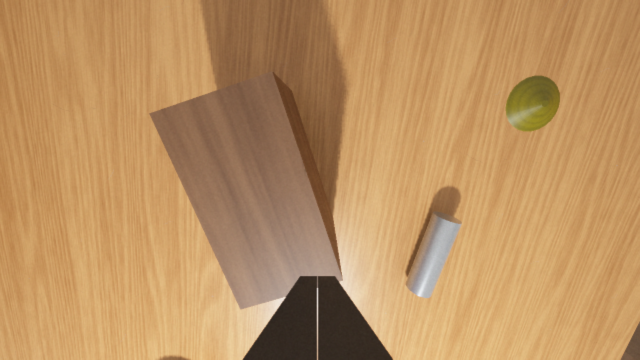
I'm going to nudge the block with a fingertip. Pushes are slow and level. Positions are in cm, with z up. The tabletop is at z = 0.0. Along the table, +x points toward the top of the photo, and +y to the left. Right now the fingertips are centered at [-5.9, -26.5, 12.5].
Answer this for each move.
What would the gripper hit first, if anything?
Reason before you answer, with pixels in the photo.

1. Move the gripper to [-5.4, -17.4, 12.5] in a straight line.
Path of the gripper's tip: [317, 280] to [101, 272]
Height above the table: 12.5 cm to 12.5 cm
Nothing is in the way.
Answer: Nothing
